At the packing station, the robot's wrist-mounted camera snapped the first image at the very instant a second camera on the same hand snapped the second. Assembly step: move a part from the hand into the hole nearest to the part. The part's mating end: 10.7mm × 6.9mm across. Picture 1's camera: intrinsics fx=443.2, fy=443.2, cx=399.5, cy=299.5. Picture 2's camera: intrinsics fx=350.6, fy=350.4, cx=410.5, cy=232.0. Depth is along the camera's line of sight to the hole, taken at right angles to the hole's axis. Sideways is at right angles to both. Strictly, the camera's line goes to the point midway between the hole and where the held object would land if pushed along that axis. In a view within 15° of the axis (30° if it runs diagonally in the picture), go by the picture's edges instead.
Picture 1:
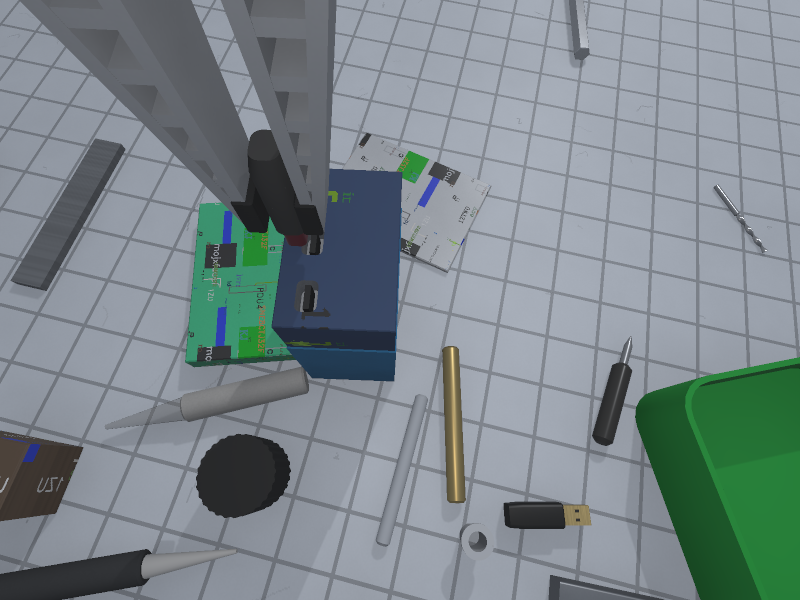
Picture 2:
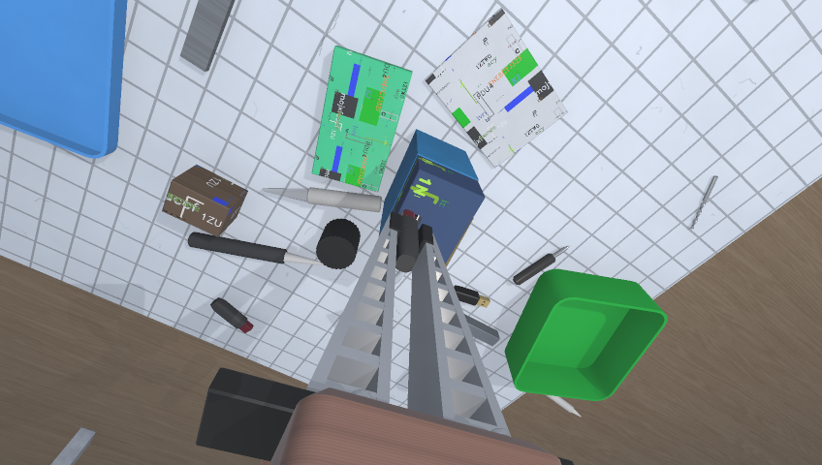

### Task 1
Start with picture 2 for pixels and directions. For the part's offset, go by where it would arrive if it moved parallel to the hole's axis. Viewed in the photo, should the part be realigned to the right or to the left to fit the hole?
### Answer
Right

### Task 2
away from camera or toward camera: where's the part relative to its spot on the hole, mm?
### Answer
toward camera, 3.8 mm
